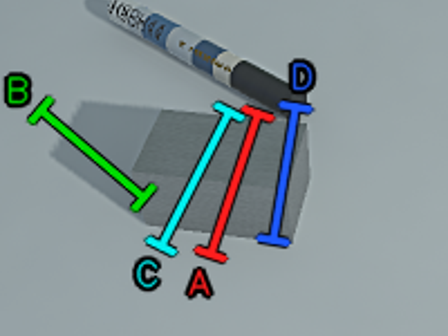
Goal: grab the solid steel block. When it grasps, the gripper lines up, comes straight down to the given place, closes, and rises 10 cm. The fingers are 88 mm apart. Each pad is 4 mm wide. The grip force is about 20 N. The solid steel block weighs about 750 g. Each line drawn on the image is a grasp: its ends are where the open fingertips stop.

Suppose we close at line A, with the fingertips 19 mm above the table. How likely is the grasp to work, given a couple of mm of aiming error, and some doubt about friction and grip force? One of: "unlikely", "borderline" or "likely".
likely
